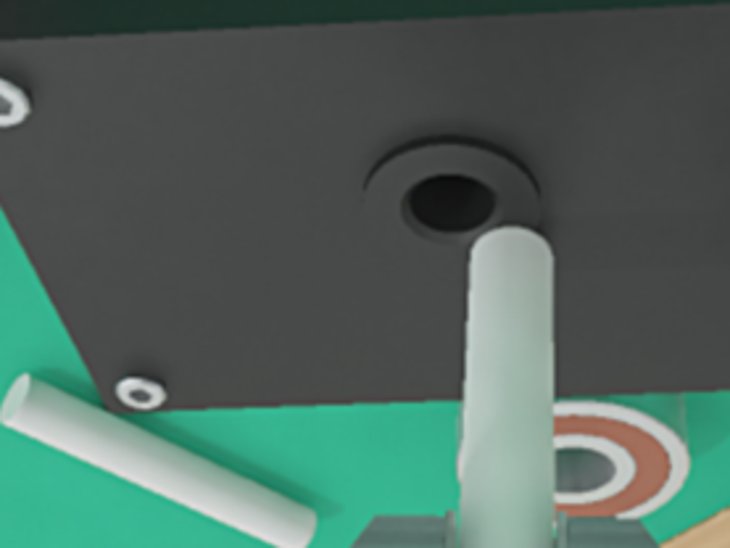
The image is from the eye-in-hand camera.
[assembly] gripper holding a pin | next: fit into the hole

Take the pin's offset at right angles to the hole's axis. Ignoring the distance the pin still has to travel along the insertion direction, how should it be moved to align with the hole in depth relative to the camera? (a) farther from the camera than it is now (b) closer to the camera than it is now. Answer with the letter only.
b
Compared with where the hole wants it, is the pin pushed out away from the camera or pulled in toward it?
Pushed out
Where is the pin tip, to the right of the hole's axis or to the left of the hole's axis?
Right
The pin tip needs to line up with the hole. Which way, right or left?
Left
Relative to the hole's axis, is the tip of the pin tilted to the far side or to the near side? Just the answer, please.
Far side
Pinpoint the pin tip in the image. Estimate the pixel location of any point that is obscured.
[511, 258]
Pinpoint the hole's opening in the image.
[451, 210]
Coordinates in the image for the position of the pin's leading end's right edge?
[551, 259]
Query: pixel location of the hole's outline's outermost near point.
[451, 179]
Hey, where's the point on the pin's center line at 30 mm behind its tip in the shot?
[507, 499]
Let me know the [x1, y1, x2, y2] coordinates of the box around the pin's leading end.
[471, 227, 551, 287]
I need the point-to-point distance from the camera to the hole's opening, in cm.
13.1 cm
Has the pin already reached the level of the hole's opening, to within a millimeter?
Yes
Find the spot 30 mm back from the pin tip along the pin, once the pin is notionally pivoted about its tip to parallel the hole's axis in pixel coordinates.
[509, 519]
